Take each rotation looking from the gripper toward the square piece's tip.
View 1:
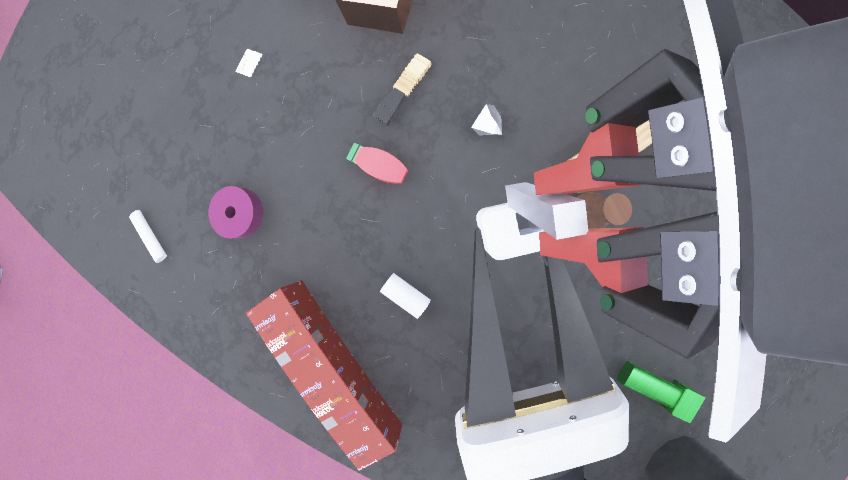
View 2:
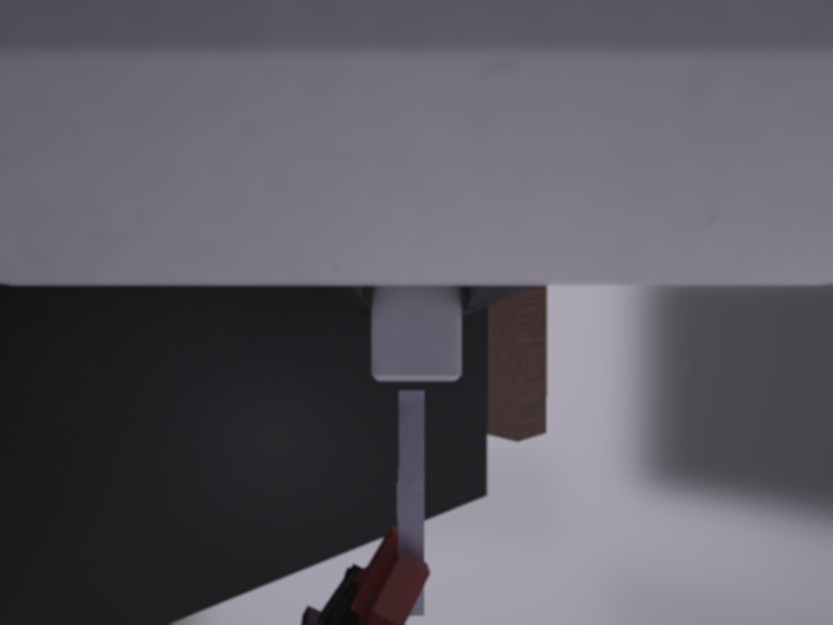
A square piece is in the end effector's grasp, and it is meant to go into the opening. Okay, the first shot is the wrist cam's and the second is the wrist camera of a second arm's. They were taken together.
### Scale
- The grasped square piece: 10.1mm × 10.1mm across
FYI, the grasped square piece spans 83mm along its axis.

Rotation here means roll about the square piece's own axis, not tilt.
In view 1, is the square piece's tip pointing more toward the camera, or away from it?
away
